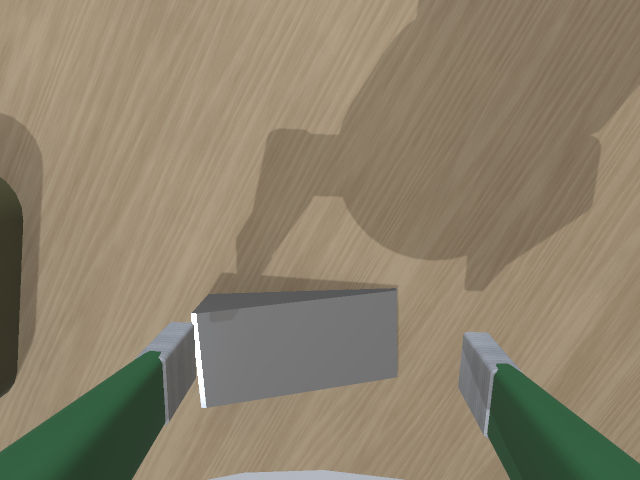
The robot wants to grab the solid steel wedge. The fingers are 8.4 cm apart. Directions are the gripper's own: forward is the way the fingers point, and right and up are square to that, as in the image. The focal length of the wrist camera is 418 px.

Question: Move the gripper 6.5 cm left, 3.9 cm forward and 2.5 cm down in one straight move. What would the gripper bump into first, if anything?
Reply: The solid steel wedge

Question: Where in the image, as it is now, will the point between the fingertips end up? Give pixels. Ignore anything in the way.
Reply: (174, 360)

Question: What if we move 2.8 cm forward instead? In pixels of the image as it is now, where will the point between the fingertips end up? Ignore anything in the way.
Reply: (327, 321)

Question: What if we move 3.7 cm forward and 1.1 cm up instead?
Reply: (327, 287)

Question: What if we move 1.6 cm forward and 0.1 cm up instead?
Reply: (327, 331)
